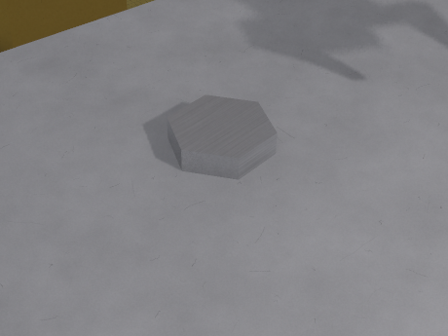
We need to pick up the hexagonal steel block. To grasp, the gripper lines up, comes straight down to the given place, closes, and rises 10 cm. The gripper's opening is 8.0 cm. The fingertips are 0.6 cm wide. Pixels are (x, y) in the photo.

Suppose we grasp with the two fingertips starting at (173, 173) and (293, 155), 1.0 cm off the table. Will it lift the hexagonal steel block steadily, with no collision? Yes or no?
No
